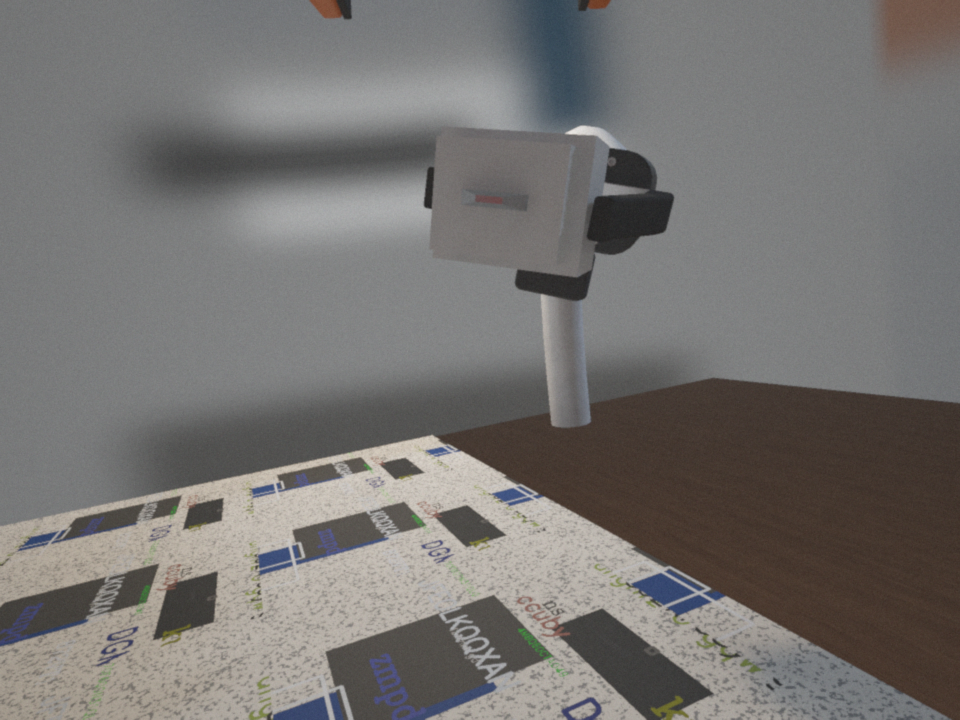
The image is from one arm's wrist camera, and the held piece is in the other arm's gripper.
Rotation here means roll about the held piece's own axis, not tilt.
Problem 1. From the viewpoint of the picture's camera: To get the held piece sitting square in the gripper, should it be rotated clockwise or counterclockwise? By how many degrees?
clockwise, 4.5 degrees

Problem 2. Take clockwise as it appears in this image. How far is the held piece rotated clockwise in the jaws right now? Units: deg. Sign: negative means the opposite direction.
-4.5

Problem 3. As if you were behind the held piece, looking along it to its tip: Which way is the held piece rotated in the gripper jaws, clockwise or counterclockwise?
clockwise

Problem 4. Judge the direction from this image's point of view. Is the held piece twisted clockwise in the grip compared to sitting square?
no
